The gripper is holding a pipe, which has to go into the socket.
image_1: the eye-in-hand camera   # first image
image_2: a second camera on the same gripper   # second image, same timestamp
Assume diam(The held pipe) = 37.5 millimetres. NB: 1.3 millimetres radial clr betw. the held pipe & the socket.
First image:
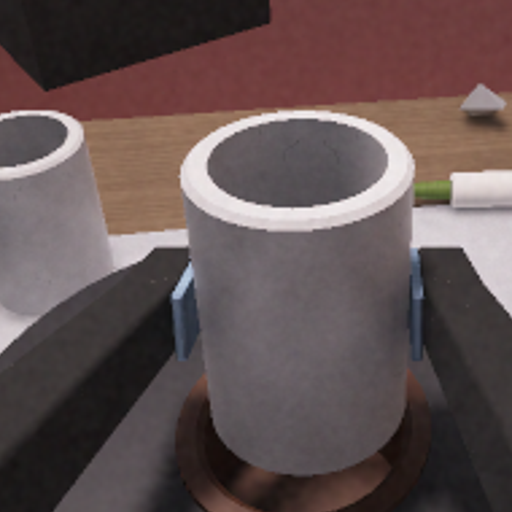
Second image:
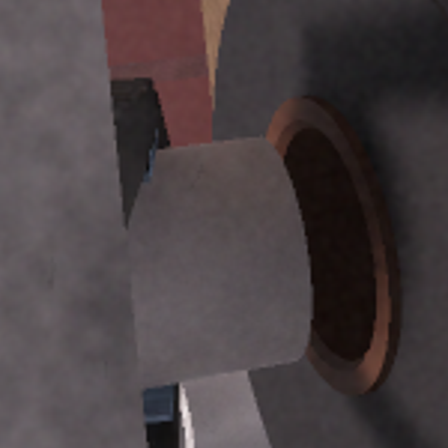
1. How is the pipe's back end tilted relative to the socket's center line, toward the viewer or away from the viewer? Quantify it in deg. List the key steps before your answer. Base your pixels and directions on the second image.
If it were straight, the pipe would be seen about 71° from end-on
It's seen about 75° from end-on
Its back end leans 75 - 71 = 4° away from the viewer, so its leading end points toward the viewer
Answer: Away, 4°

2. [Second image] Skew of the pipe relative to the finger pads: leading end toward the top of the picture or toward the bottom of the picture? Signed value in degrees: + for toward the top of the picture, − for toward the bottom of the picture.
-1

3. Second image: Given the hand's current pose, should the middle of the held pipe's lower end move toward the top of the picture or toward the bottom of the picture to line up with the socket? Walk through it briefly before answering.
Leading end at (272, 247), socket at (316, 245)
Gap along the axis ≈ 8.1 mm
Pushed straight in, it lands at (317, 239)
Its miss has a component of 5.7 px toward the top of the picture
Scale that way ≈ 5.93 px/mm
Offset = 5.7 / 5.93 = 1.0 mm
Answer: Down

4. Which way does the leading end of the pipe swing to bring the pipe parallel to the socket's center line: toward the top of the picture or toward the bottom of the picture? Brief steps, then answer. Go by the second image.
Leading end at (272, 247)
20 mm back along its center line: (155, 266)
If it were straight, that would be at (157, 270)
The difference has a component of 4.4 px toward the top of the picture
At about 6.23 px/mm, that's 4.4 / 6.23 = 0.7 mm
Its back end leans asin(0.7 / 20) = 2° that way, so its leading end points toward the bottom of the picture
Answer: Up

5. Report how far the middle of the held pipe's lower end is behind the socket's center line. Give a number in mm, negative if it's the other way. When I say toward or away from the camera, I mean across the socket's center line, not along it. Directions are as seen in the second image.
-1.0

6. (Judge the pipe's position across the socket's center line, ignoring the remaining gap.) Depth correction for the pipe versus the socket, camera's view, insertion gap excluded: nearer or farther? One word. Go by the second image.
farther

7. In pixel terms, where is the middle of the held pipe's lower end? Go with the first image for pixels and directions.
(309, 396)

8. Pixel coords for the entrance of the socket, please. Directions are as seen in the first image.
(304, 421)

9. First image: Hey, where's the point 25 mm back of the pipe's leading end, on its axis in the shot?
(304, 295)

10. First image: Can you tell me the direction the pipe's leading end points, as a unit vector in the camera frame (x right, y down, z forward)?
[-0.01, 0.85, 0.52]

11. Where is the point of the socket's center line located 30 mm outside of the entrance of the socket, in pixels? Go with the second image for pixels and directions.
(145, 278)

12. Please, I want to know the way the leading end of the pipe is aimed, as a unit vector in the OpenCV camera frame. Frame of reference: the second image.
[0.97, -0.13, 0.21]

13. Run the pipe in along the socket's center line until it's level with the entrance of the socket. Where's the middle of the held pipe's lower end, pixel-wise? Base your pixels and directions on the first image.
(310, 423)

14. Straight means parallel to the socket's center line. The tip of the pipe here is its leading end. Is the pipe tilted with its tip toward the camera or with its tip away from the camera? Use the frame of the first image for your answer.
It's tilted 4° with its tip toward the camera.

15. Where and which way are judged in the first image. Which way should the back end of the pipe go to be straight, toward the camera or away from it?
Toward the camera, by 4°.
